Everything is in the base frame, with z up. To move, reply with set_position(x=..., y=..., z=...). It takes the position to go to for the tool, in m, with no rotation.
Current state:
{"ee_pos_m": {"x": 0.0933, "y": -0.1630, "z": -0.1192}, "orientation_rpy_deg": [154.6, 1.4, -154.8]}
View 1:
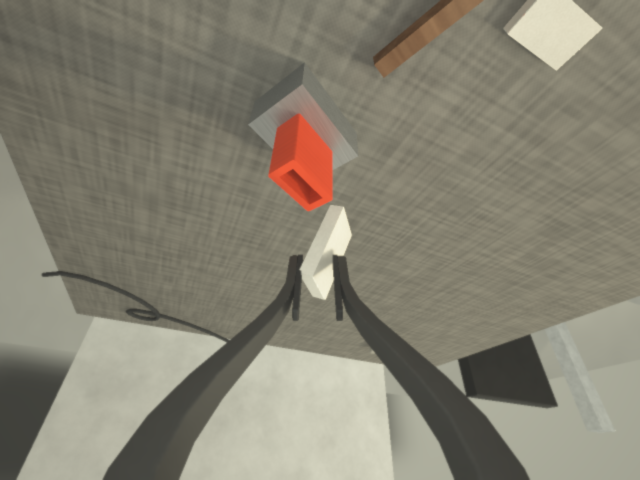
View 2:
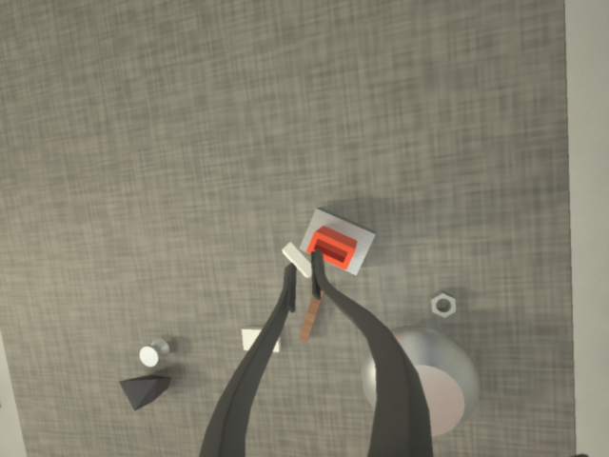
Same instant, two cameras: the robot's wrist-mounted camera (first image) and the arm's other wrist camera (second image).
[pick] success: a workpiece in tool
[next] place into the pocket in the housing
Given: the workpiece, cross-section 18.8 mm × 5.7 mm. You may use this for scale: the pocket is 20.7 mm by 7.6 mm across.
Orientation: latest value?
[154.6, 1.4, -154.8]
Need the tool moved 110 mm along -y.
set_position(x=0.0933, y=-0.2730, z=-0.1192)
